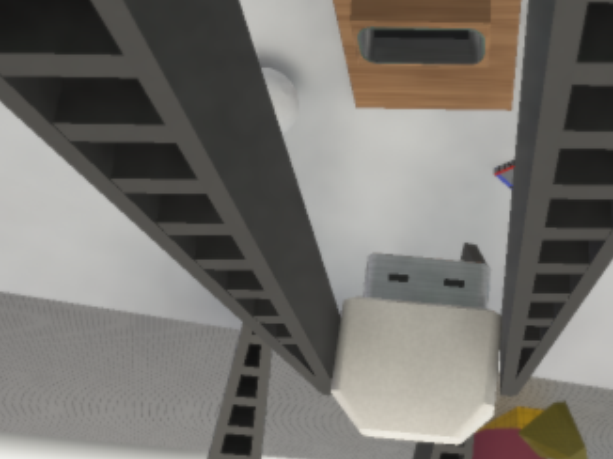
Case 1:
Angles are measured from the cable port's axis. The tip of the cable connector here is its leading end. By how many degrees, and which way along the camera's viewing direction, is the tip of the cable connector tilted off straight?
5° toward the camera
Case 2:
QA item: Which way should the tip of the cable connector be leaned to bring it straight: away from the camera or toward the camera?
The tip should be leaned 5° away from the camera.
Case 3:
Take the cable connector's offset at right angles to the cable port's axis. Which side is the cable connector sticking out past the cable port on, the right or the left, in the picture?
right
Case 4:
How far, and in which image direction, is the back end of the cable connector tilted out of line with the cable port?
5° to the left
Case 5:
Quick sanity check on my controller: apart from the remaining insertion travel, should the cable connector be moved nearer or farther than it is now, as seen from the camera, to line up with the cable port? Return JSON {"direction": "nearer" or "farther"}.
{"direction": "nearer"}
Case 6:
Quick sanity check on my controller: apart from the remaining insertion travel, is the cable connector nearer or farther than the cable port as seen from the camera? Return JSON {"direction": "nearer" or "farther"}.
{"direction": "farther"}
